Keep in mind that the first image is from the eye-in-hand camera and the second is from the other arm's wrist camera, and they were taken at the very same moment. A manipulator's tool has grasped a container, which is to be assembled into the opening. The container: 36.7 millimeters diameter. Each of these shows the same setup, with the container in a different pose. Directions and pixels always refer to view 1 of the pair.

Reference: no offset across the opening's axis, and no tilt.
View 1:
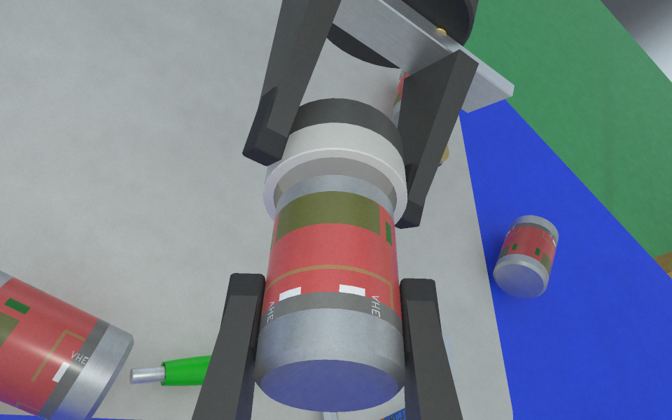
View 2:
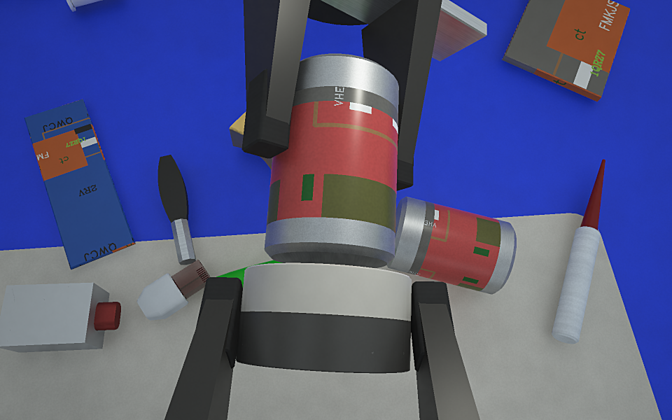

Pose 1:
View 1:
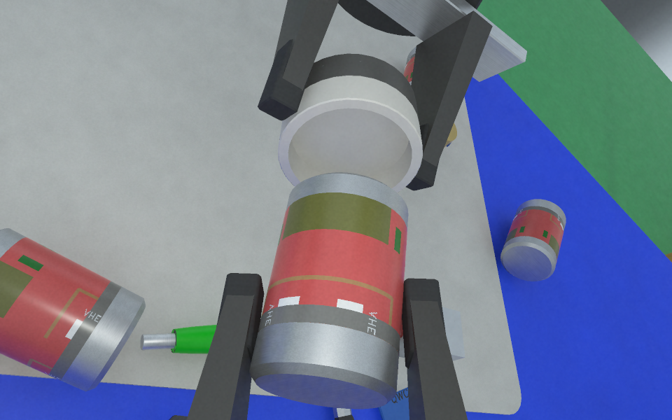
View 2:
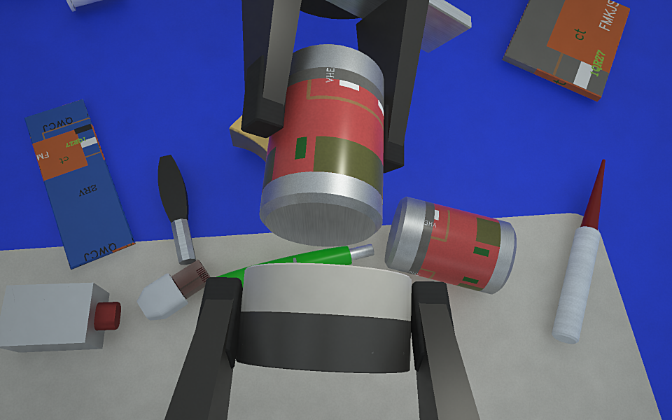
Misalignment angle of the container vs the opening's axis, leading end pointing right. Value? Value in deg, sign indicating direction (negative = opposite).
6
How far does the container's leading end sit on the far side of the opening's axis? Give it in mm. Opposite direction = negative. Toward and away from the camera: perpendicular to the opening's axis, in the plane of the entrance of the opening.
6
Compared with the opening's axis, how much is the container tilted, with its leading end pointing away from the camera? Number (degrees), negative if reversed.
-9
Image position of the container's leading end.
(348, 204)
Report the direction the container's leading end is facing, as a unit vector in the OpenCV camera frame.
[0.14, -0.83, 0.54]
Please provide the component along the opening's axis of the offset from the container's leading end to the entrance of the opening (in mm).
15 mm

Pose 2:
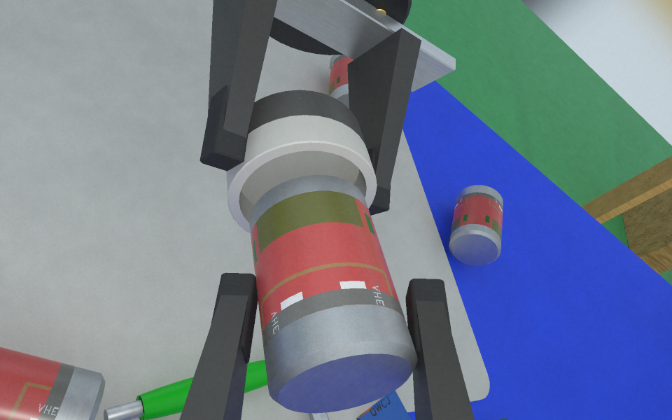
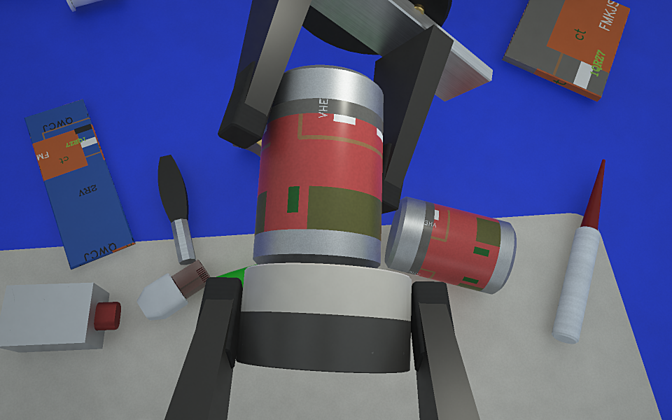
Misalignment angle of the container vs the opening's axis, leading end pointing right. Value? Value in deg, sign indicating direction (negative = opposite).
-2
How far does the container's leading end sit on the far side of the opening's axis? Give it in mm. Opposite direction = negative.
5
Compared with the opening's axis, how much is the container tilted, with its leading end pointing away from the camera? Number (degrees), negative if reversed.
0
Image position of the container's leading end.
(307, 212)
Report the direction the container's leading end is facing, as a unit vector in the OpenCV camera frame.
[-0.20, -0.74, 0.65]
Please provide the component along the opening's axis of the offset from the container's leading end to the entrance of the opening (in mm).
2 mm

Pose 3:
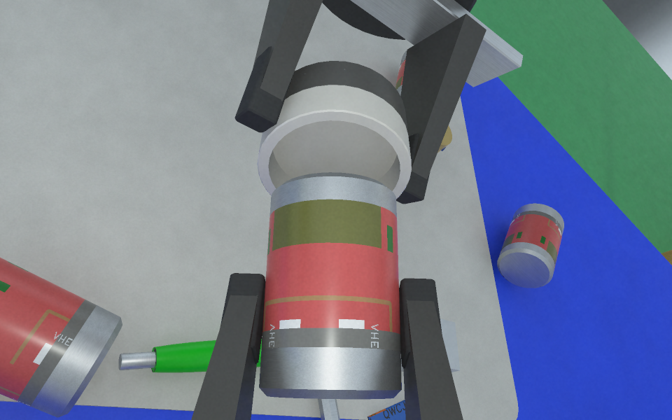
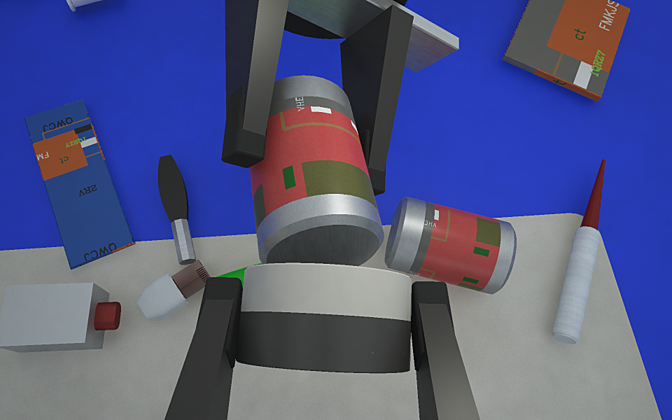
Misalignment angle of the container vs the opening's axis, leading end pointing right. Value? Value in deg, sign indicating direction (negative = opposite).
-1
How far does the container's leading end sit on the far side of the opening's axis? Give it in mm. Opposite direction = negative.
3
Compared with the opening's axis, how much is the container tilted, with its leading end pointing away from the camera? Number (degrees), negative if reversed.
-22
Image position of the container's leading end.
(333, 194)
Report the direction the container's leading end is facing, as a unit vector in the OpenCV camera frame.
[0.01, -0.94, 0.33]
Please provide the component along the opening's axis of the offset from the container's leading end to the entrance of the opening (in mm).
6 mm

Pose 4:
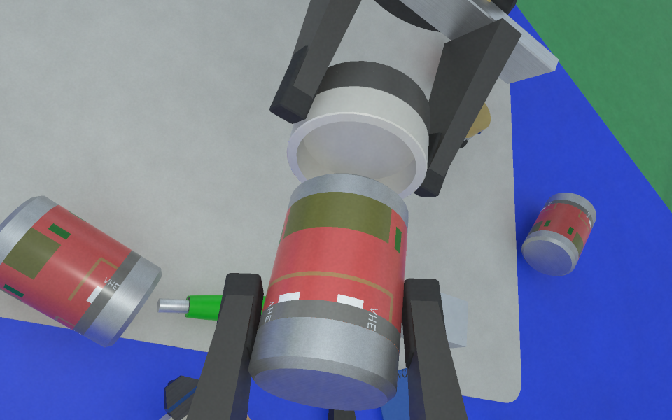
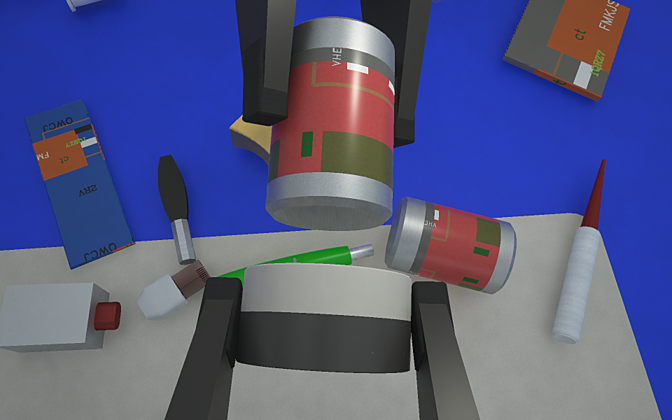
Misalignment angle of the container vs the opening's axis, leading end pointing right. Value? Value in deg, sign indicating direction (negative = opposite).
-1
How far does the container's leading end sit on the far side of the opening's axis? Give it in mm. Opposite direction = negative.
1
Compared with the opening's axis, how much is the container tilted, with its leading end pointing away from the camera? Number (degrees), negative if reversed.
0
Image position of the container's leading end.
(349, 207)
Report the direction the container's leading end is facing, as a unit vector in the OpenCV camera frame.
[0.14, -0.80, 0.58]
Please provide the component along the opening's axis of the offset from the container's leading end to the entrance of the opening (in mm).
16 mm
